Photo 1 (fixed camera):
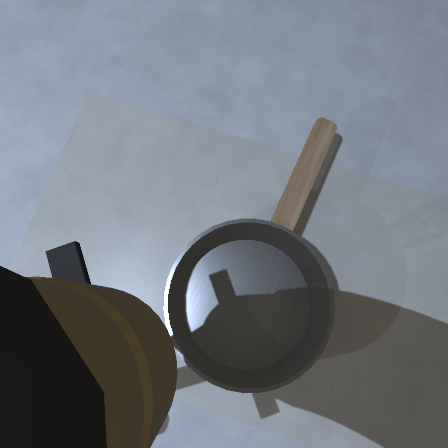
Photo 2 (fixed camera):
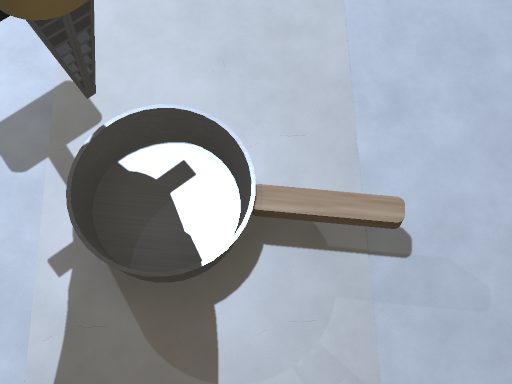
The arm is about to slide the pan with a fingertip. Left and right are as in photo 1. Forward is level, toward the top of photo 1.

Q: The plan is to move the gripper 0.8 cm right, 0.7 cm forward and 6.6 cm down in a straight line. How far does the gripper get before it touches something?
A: About 3.8 cm
